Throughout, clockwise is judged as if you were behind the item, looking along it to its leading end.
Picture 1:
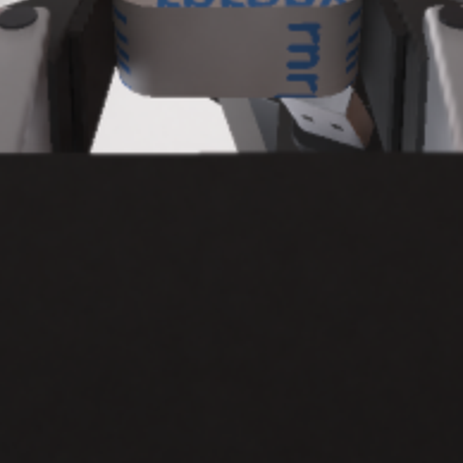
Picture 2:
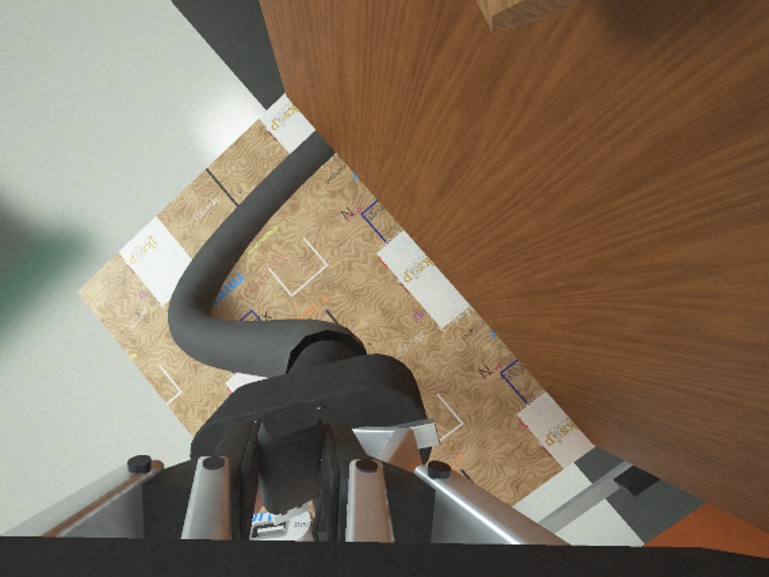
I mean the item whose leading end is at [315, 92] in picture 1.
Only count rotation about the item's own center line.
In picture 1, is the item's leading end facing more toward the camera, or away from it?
toward
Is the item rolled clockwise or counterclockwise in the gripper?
counterclockwise
